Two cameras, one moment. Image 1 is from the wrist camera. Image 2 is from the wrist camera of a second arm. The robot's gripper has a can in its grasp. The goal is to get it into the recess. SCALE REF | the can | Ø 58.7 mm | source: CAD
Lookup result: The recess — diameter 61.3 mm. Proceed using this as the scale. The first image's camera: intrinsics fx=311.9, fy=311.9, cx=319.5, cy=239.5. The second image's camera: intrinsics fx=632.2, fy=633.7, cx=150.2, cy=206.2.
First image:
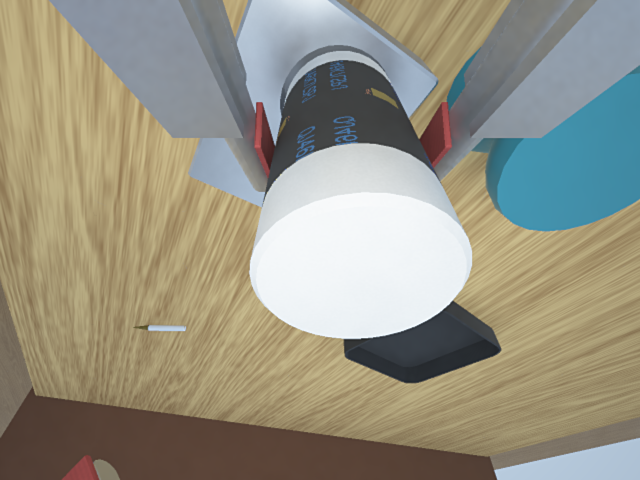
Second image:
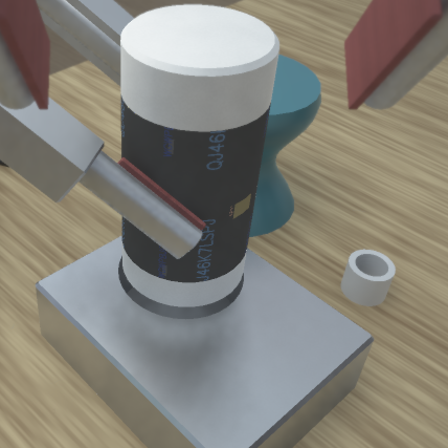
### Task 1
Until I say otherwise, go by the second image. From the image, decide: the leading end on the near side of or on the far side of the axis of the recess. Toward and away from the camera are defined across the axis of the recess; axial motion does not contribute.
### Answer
Far side
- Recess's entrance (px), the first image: (336, 109)
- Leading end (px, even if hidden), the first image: (339, 111)
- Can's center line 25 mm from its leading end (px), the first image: (341, 132)
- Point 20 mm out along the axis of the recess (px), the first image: (338, 125)
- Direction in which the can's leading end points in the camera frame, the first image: [0.00, -0.69, 0.72]
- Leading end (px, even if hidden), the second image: (182, 264)
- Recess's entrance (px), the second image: (181, 270)
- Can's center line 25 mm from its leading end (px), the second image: (185, 225)
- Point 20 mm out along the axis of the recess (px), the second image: (183, 240)
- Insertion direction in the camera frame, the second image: [-0.03, 0.78, 0.63]
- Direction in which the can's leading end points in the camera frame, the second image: [-0.02, 0.77, 0.63]
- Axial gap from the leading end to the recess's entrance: 3 mm
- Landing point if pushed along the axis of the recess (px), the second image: (182, 268)
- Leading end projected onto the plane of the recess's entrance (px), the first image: (339, 109)

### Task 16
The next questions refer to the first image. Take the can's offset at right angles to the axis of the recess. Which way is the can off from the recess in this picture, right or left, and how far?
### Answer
Right, 2 mm

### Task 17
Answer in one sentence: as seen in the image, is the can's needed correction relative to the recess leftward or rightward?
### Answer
Its needed correction is leftward.
